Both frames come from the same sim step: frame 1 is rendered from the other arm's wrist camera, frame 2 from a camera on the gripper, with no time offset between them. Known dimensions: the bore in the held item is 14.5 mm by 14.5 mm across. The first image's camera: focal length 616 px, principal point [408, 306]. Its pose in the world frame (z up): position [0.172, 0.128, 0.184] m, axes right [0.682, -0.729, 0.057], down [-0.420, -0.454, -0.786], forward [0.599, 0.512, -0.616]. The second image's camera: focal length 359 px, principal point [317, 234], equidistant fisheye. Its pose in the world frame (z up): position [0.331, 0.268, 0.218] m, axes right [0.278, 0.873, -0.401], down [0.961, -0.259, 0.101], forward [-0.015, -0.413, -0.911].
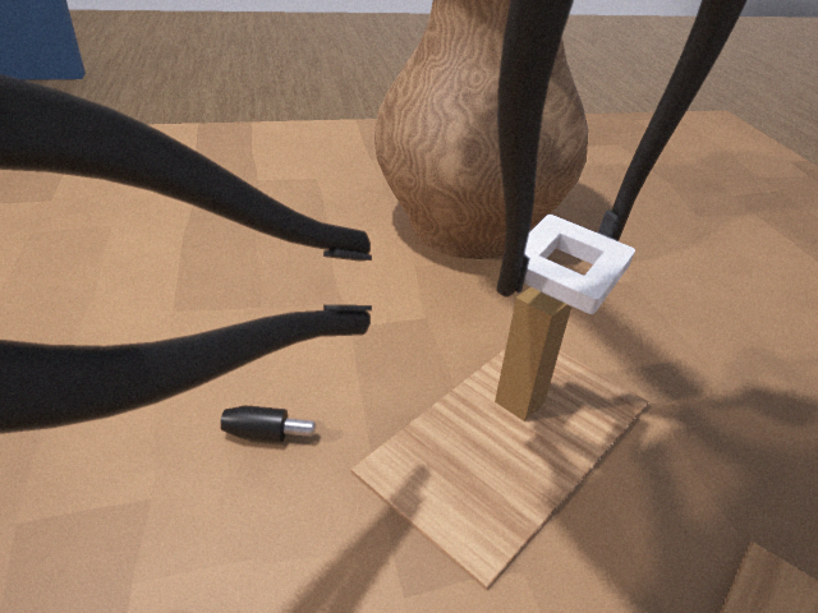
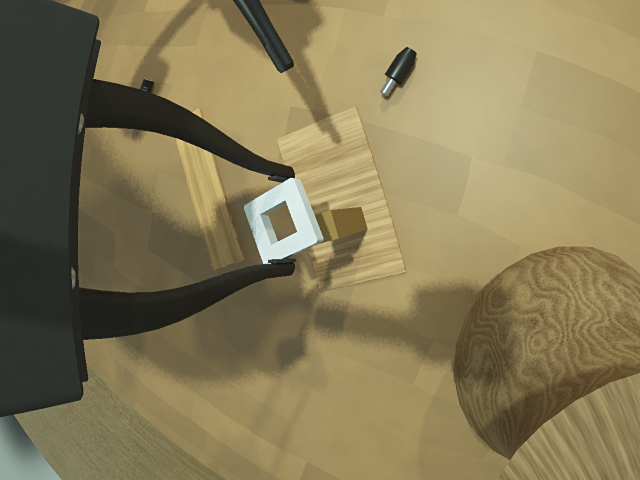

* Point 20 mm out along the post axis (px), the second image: [303, 232]
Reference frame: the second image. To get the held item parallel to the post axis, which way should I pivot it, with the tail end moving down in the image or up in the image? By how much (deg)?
Down, 4°
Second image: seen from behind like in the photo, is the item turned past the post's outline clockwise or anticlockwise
anticlockwise
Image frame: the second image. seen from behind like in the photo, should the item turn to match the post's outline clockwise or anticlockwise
clockwise
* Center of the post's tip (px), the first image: [545, 298]
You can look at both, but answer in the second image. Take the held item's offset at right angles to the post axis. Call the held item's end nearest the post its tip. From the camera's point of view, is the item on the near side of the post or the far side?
The far side.
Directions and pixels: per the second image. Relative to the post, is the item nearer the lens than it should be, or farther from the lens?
Farther
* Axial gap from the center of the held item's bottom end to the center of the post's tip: 19 mm
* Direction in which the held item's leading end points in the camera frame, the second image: [0.47, -0.05, 0.88]
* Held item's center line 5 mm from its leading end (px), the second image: [279, 222]
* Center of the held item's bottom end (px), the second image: [285, 222]
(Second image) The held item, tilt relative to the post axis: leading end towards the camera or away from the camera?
Towards
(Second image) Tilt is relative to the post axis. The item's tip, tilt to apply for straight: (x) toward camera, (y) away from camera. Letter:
y
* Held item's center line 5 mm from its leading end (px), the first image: [570, 256]
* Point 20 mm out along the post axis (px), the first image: [557, 247]
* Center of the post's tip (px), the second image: [321, 228]
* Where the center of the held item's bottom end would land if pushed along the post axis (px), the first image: [554, 316]
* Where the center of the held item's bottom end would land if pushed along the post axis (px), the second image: [304, 219]
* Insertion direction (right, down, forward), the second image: [0.40, -0.10, 0.91]
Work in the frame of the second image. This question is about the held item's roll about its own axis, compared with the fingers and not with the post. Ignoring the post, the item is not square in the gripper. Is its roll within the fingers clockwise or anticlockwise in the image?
Anticlockwise
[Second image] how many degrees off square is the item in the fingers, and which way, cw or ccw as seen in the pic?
22° ccw
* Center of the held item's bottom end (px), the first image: [567, 269]
